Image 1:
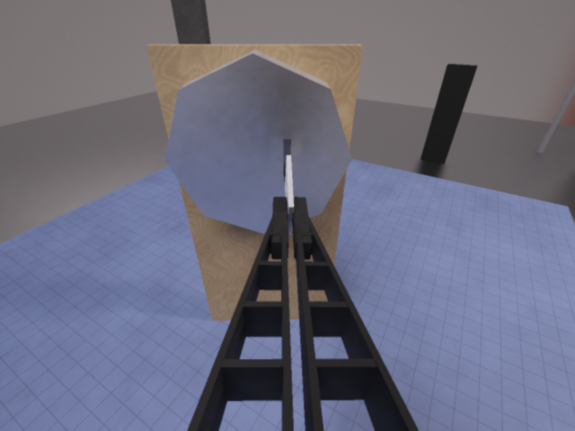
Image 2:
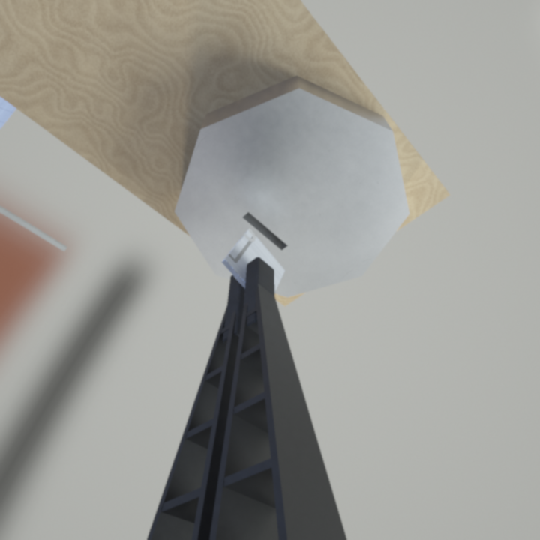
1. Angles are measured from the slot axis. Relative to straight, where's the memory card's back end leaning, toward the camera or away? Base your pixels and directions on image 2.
It's leaning toward the camera.
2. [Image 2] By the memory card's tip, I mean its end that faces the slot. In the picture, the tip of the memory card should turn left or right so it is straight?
left
